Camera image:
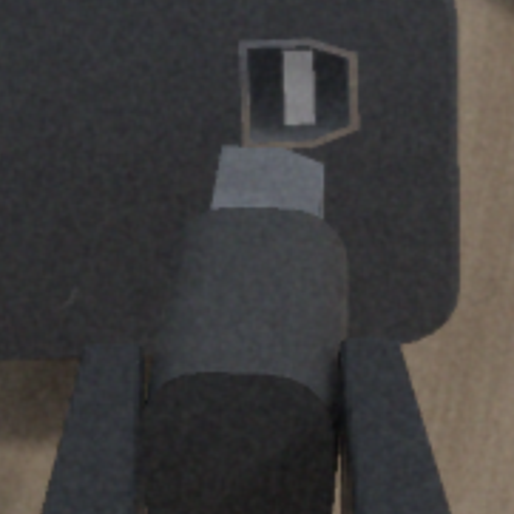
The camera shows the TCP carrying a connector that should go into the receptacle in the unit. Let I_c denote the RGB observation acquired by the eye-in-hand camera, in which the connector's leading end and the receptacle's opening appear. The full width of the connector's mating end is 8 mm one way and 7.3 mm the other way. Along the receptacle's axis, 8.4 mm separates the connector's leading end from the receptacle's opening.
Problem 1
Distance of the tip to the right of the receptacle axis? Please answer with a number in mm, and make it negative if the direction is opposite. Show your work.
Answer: Tip at [273, 196], receptacle at [299, 93]
Gap along the axis ≈ 8.4 mm
Pushed straight in, it lands at [270, 130]
Its miss has a component of 30.5 px to the left
Scale that way ≈ 13.3 px/mm
Offset = 30.5 / 13.3 = 2.3 mm
So: -2.3
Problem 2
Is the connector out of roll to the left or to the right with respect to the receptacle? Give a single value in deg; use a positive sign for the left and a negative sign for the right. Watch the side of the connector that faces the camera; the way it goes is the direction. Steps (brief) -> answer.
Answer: Across its tip, its midline runs from [223, 194] to [324, 197]
Matched to the receptacle, that would run from [223, 195] to [324, 196]
So it's rolled about 1° to the right
So: -1
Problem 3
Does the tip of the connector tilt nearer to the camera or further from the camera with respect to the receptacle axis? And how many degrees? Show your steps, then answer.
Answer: Tip at [273, 196]
30 mm back along its center line: [239, 449]
If it were straight, that would be at [286, 488]
The difference has a component of 38.0 px nearer to the camera
At about 13.29 px/mm, that's 38.0 / 13.29 = 2.9 mm
Its tail end leans asin(2.9 / 30) = 6° that way, so its tip points further from the camera
So: 6 degrees further
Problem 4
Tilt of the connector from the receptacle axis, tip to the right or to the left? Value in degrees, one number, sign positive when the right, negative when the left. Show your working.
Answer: Tip at [273, 196]
30 mm back along its center line: [239, 449]
If it were straight, that would be at [286, 488]
The difference has a component of 44.2 px to the left
At about 16.36 px/mm, that's 44.2 / 16.36 = 2.7 mm
Its tail end leans asin(2.7 / 30) = 5° that way, so its tip points to the right
So: 5
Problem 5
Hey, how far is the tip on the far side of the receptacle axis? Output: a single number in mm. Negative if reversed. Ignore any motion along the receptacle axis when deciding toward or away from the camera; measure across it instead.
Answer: 3.0
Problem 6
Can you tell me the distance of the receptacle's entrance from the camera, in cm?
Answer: 19.7 cm
